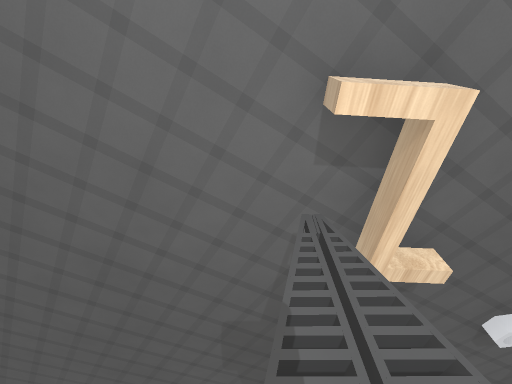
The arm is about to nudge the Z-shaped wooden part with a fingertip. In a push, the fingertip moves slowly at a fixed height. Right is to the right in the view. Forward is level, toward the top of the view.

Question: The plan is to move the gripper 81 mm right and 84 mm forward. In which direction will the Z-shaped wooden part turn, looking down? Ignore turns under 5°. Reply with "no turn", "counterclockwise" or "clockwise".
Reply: clockwise

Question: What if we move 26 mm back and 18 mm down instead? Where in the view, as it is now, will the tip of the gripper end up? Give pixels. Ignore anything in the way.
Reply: (302, 228)

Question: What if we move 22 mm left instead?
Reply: (278, 217)
